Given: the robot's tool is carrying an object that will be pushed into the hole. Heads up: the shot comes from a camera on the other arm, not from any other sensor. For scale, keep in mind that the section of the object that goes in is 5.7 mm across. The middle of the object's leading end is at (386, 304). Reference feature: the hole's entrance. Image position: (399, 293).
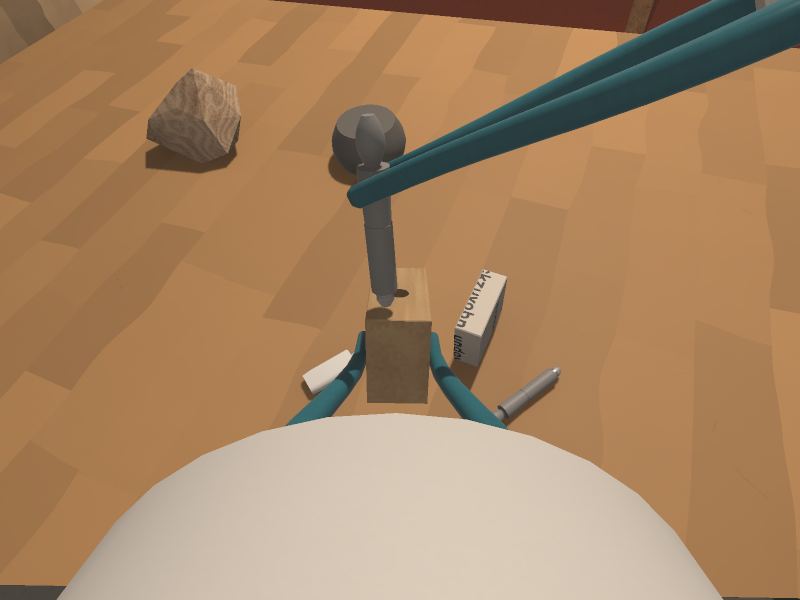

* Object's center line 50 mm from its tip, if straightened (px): (386, 140)
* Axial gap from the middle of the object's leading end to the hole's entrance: 2.4 mm
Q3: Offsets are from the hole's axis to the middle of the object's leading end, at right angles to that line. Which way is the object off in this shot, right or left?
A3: It's off to the left.
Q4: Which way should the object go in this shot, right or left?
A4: It should go right.
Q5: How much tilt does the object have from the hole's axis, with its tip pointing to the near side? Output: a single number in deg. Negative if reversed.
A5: -4
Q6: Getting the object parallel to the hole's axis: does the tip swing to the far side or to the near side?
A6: Near side
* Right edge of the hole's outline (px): (408, 293)
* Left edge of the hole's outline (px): (390, 293)
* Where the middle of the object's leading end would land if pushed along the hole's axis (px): (386, 310)
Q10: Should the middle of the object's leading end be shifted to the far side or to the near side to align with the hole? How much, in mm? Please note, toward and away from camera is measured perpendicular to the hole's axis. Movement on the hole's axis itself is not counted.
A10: Far side, 12.3 mm
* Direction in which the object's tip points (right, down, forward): [0.07, 0.84, 0.54]
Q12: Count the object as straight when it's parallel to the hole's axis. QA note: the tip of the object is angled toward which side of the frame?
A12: Right
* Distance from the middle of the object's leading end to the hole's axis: 13.1 mm
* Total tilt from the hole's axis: 6°
